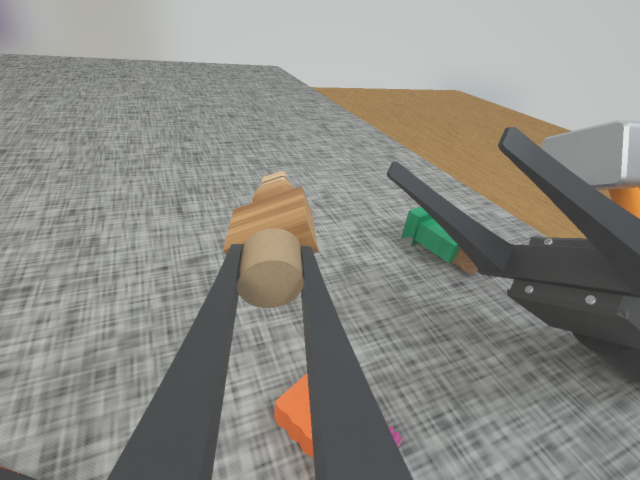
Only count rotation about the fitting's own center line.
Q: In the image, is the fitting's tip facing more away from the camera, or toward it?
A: away
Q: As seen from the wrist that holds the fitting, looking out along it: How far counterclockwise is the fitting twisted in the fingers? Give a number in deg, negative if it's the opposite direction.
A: 23.1
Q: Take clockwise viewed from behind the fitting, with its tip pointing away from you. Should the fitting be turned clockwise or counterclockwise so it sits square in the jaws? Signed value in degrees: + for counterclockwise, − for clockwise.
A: -23.1
